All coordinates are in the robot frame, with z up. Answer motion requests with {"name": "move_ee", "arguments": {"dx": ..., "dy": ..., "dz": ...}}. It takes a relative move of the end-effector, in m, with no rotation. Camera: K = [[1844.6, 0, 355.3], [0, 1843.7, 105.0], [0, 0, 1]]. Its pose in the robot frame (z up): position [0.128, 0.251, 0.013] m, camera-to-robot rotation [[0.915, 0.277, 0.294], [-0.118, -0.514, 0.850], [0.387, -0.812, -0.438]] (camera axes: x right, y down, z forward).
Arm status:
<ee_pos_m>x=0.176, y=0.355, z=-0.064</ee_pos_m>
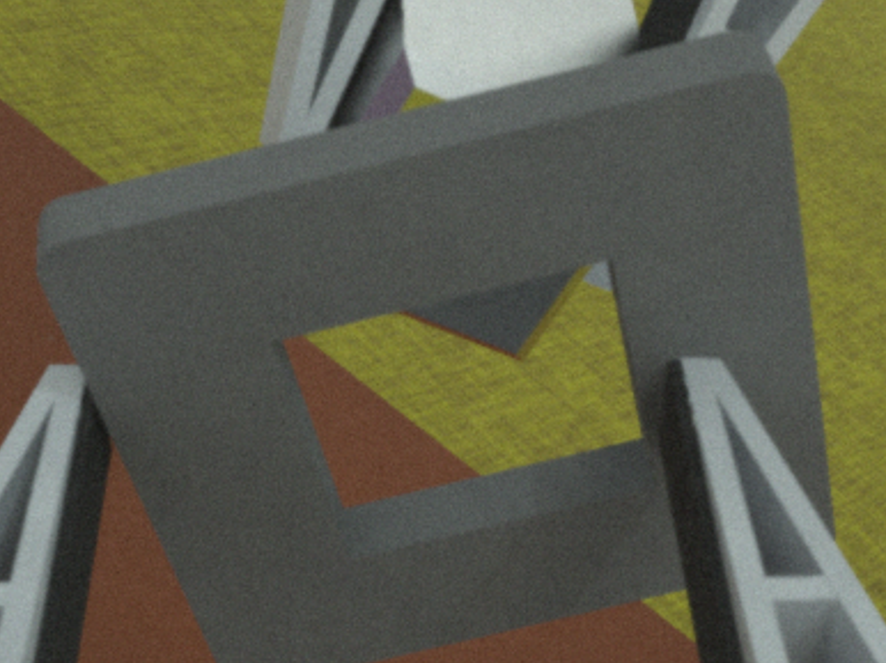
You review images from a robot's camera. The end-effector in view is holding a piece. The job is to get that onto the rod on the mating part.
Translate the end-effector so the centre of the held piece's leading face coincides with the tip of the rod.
{"name": "move_ee", "arguments": {"dx": 0.001, "dy": 0.013, "dz": 0.005}}
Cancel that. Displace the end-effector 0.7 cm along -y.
{"name": "move_ee", "arguments": {"dx": 0.000, "dy": -0.007, "dz": 0.000}}
